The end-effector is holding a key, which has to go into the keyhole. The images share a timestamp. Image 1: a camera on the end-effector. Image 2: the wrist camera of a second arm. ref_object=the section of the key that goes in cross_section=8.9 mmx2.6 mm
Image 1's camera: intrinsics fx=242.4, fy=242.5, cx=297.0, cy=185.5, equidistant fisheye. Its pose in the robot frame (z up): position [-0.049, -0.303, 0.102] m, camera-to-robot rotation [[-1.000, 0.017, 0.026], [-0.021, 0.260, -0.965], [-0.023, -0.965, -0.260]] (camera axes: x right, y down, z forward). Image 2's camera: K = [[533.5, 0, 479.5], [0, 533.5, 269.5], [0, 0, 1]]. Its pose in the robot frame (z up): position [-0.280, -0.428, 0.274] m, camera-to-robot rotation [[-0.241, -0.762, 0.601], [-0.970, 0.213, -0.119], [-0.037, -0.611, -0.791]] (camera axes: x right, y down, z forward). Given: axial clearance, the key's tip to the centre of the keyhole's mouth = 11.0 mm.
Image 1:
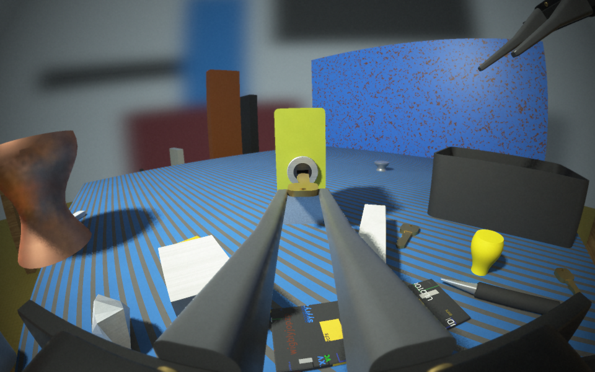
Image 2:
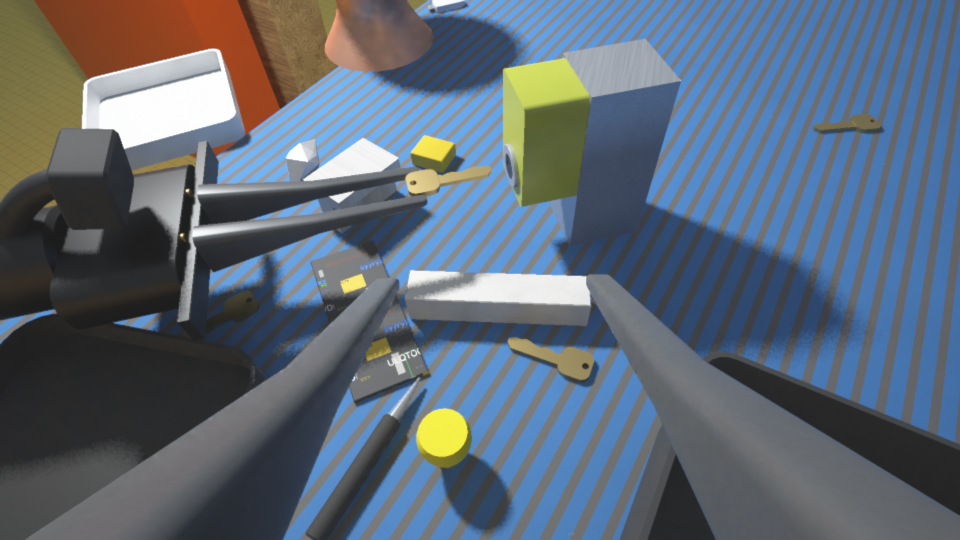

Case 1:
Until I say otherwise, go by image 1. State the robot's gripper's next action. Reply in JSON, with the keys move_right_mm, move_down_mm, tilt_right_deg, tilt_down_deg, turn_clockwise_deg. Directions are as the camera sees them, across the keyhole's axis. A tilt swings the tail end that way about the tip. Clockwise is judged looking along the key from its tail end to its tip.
{"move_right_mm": -0.1, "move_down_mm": 0.0, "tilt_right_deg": 0, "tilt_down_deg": 0, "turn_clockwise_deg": 0}
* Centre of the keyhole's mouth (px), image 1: [302, 172]
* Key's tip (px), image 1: [302, 175]
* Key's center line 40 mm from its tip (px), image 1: [303, 189]
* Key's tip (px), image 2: [490, 169]
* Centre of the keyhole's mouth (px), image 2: [508, 166]
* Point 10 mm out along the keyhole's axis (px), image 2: [492, 169]
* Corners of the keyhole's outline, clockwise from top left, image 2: [506, 158], [511, 169], [511, 173], [506, 163]
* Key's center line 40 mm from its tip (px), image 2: [423, 183]
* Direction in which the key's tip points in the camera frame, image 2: [0.97, -0.21, 0.12]
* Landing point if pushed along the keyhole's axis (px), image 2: [508, 166]
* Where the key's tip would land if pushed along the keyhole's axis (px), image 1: [302, 172]
